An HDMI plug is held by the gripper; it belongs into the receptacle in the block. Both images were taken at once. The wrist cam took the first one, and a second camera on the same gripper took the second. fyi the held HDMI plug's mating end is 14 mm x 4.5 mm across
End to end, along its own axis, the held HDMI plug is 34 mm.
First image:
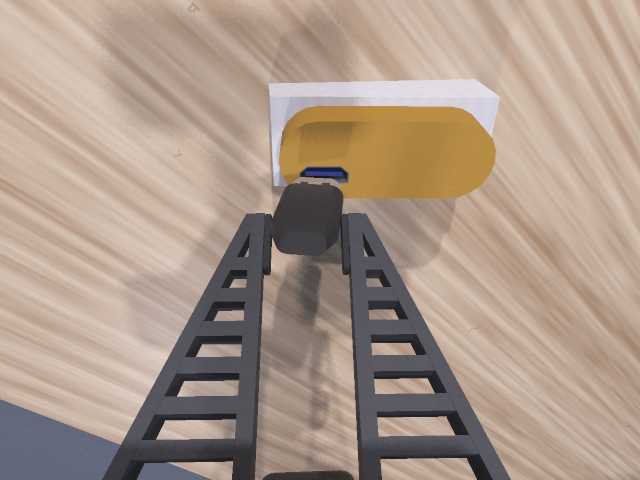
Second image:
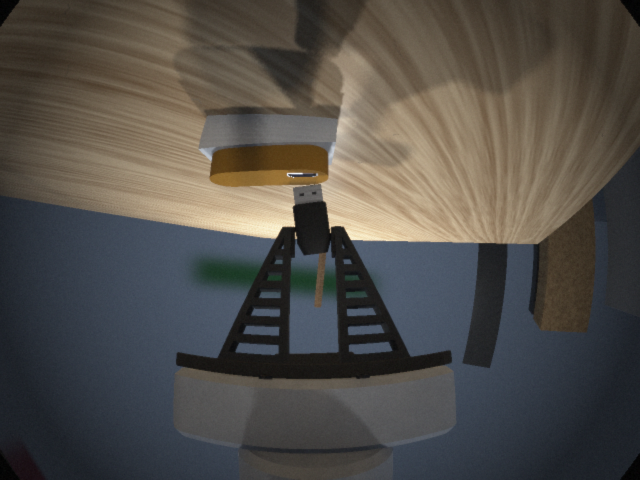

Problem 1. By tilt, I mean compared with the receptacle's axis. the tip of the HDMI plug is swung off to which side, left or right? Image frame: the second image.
left

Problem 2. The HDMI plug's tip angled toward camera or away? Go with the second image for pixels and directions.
toward

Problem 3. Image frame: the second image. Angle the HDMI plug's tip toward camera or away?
away

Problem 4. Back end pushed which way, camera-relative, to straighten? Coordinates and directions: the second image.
Toward the camera.

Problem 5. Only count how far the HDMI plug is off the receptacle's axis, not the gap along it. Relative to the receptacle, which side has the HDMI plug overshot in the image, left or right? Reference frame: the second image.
Right

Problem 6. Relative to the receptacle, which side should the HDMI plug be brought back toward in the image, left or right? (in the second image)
Left

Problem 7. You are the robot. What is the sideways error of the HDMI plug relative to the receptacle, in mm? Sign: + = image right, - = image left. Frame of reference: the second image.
+2.3 mm
